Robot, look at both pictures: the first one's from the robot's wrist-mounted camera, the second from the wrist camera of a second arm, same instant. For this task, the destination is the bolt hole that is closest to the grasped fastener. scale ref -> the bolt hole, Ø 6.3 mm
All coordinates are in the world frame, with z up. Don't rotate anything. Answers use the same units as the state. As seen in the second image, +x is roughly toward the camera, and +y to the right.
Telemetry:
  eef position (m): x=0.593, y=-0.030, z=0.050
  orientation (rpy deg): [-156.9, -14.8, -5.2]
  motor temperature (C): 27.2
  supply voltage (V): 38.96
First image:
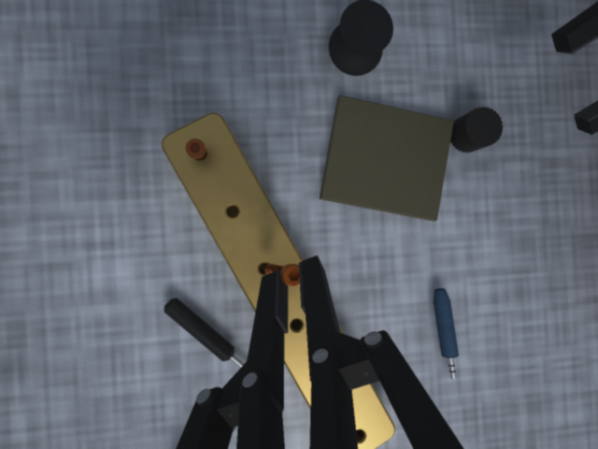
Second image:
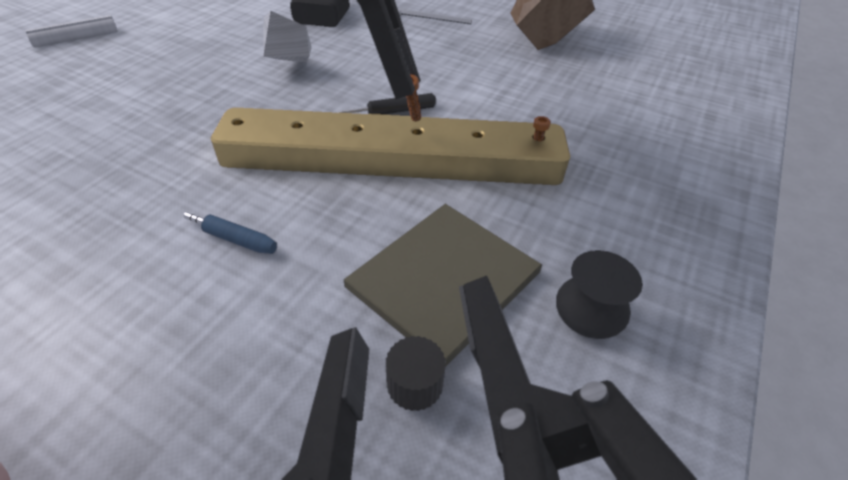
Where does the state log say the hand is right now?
x=0.593, y=-0.030, z=0.050

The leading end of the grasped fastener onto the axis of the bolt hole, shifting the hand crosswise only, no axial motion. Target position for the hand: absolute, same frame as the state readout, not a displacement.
x=0.590, y=-0.029, z=0.050
